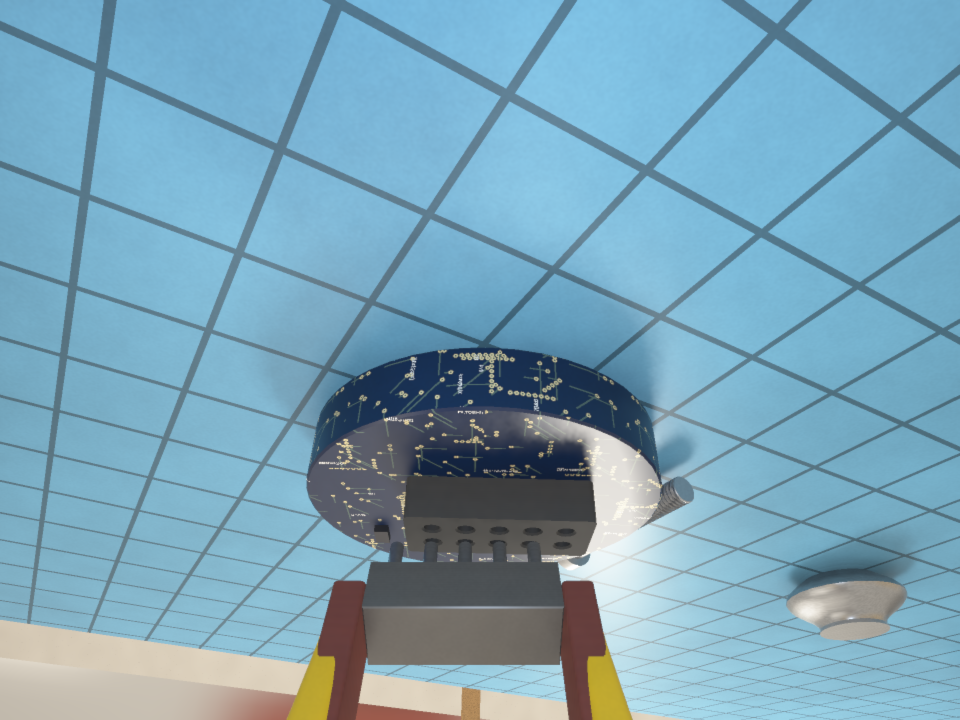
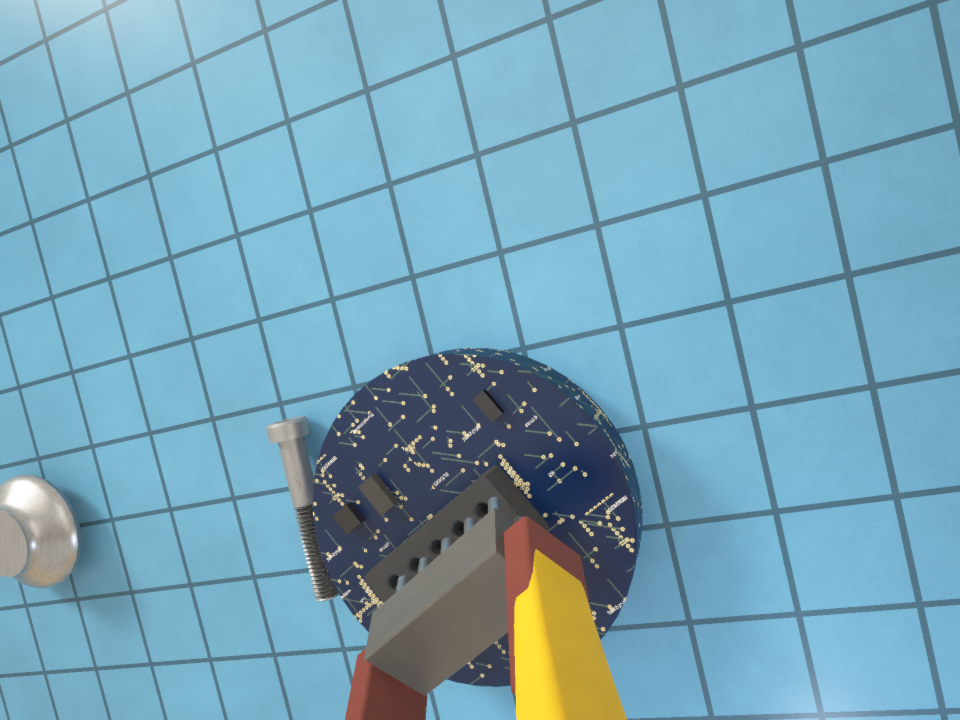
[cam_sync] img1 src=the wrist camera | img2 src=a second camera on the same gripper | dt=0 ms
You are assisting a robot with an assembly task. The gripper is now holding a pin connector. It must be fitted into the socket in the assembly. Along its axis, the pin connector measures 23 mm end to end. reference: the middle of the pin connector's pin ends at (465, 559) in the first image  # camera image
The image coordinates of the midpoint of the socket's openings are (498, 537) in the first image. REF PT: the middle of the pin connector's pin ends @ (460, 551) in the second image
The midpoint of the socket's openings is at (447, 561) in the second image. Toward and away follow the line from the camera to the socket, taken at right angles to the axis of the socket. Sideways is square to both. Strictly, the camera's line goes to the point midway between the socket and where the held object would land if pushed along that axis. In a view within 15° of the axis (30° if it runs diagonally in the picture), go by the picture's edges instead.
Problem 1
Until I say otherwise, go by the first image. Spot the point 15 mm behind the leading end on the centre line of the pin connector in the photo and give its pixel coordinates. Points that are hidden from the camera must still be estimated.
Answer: (464, 608)

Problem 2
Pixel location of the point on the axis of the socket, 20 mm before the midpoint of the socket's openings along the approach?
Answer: (498, 622)

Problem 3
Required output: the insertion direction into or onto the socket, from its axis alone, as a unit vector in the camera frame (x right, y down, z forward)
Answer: [0.02, -0.80, 0.61]

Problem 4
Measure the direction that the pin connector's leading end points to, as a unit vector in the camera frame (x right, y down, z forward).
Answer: [0.00, -0.45, 0.90]

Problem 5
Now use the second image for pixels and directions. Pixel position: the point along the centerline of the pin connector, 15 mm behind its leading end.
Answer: (459, 600)

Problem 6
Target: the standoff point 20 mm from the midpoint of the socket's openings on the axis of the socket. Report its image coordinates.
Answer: (414, 597)

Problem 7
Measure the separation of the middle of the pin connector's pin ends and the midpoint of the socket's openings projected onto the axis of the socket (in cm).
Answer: 0.57

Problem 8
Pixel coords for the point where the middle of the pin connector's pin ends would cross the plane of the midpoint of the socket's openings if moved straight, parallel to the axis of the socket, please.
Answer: (468, 542)

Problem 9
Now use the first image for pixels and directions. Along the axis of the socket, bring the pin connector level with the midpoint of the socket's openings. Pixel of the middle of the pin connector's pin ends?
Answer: (466, 537)

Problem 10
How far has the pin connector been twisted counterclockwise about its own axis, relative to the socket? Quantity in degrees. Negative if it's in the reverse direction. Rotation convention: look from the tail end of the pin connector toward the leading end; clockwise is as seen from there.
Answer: 2

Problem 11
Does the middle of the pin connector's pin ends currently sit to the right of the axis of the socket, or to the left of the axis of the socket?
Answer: left

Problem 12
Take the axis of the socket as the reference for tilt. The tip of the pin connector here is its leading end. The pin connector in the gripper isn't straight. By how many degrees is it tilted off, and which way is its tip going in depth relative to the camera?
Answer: 26°, tip away from the camera

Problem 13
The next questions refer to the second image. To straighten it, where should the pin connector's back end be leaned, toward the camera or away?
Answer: It should be leaned toward the camera.

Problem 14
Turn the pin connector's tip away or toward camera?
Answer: away
